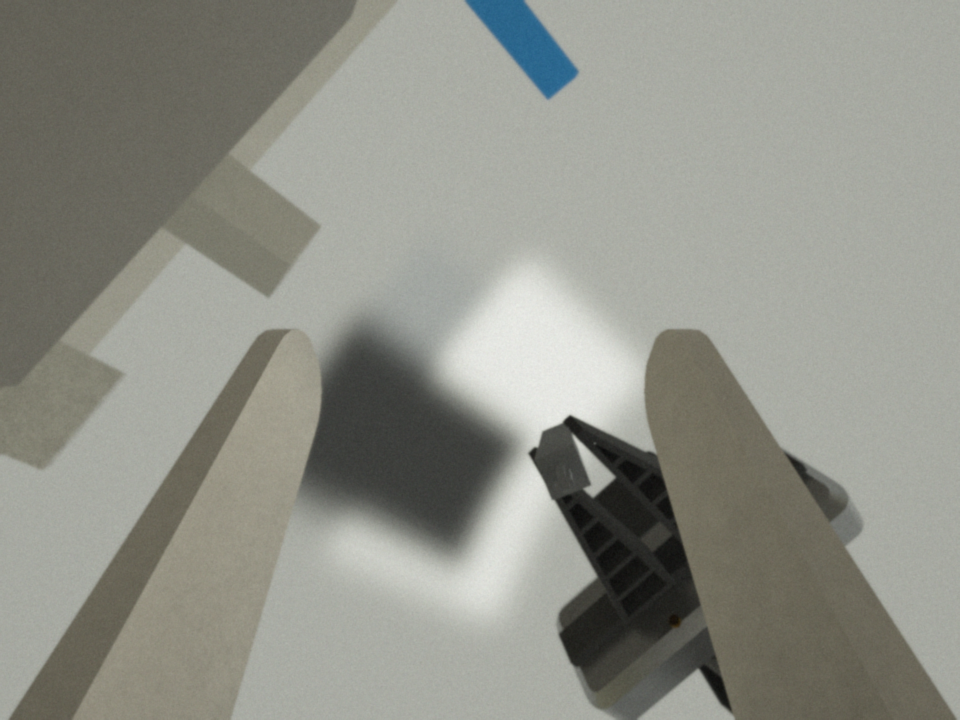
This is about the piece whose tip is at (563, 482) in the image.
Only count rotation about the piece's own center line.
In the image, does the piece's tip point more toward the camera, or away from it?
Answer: toward
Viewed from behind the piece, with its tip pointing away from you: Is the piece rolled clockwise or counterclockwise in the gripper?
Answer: counterclockwise
